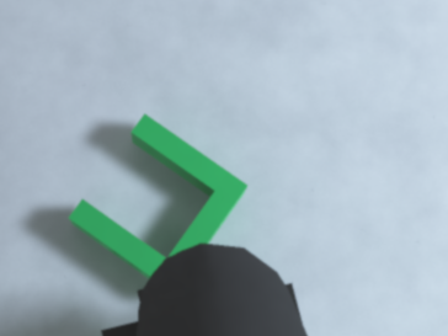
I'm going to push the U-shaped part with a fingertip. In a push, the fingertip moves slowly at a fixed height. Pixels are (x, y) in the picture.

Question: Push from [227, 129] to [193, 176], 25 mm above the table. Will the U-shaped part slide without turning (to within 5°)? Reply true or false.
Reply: true
